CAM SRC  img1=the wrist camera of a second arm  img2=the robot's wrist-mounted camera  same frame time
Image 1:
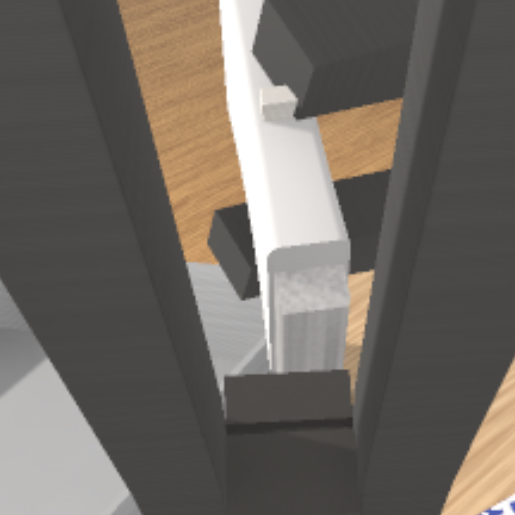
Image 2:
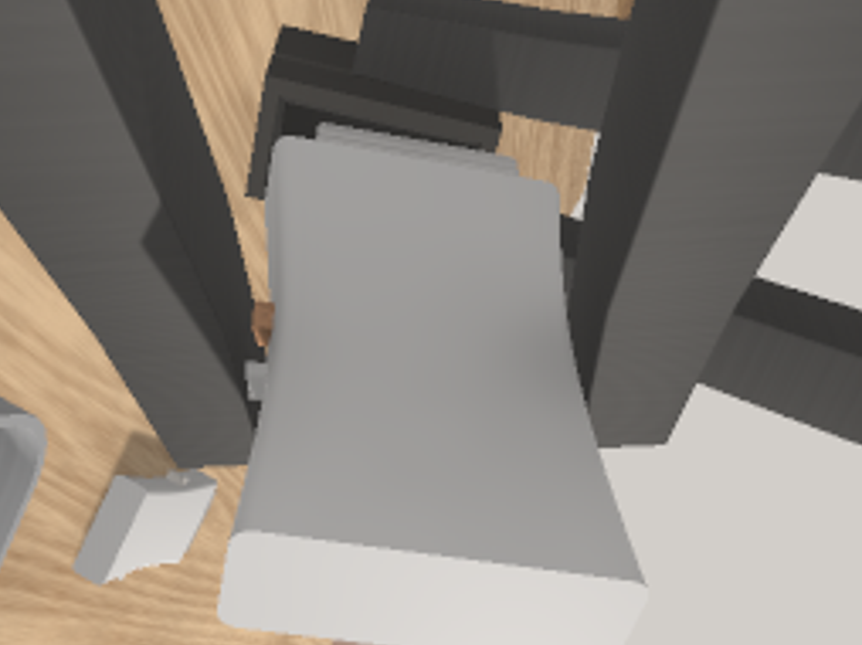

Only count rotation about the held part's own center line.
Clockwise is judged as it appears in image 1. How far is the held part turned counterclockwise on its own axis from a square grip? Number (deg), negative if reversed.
15
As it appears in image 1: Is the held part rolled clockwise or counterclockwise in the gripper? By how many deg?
counterclockwise, 15°
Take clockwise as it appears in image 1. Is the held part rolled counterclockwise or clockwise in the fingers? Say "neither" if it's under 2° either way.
counterclockwise
